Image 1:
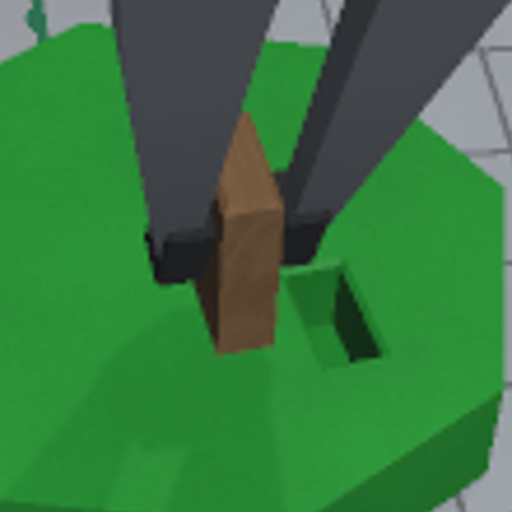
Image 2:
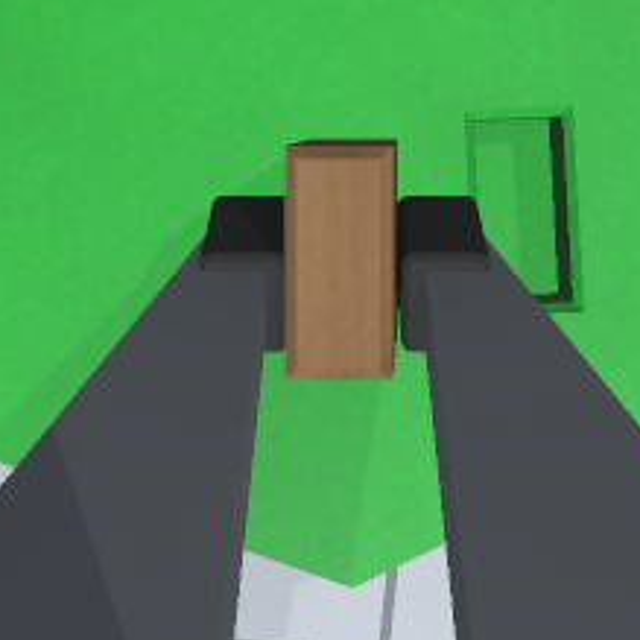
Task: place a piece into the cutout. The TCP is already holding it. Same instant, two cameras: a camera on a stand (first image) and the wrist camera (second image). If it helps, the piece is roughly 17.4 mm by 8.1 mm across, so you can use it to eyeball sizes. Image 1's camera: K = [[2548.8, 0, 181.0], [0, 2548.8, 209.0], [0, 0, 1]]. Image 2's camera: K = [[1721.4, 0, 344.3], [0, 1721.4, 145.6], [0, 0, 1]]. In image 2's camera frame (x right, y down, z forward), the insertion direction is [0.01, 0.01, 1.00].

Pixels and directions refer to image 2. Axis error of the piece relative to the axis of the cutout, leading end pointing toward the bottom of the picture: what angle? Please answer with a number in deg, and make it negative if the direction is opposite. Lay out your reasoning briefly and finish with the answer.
Leading end at (353, 234)
30 mm back along its center line: (338, 263)
If it were straight, that would be at (351, 250)
The difference has a component of 13.9 px toward the bottom of the picture
At about 13.57 px/mm, that's 13.9 / 13.57 = 1.0 mm
Its back end leans asin(1.0 / 30) = 2° that way, so its leading end points toward the top of the picture
Answer: -2
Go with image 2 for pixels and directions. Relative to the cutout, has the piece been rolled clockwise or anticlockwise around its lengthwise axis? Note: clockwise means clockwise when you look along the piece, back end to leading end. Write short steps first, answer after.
Across its leading end, its midline runs from (320, 234) to (386, 234)
Matched to the cutout, that would run from (320, 236) to (386, 232)
So it's rolled about 3° clockwise
Answer: clockwise
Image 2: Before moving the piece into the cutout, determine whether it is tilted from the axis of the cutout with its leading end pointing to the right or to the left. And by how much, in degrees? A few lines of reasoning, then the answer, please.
Leading end at (353, 234)
30 mm back along its center line: (338, 263)
If it were straight, that would be at (351, 250)
The difference has a component of 13.3 px to the left
At about 13.56 px/mm, that's 13.3 / 13.56 = 1.0 mm
Its back end leans asin(1.0 / 30) = 2° that way, so its leading end points to the right
Answer: 2 deg right
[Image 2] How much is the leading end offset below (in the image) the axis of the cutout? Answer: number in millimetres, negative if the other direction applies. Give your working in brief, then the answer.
Leading end at (353, 234), cutout at (524, 211)
Gap along the axis ≈ 6.7 mm
Pushed straight in, it lands at (353, 231)
Its miss has a component of 20.8 px toward the bottom of the picture
Scale that way ≈ 10.53 px/mm
Offset = 20.8 / 10.53 = 2.0 mm
Answer: +2.0
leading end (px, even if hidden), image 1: (229, 307)
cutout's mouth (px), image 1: (332, 311)
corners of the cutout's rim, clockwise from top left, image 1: (284, 272), (340, 261), (382, 351), (325, 363)
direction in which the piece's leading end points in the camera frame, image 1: [-0.02, 0.67, 0.74]
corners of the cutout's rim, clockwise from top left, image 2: (474, 119), (563, 114), (574, 302), (484, 307)
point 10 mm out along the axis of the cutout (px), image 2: (534, 213)
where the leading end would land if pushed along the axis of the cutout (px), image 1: (226, 339)
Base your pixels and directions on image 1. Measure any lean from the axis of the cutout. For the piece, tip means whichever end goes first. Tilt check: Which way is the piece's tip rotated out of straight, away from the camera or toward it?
The tip is rotated 2° away from the camera.
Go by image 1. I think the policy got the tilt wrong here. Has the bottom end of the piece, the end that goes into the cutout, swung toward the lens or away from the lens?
away
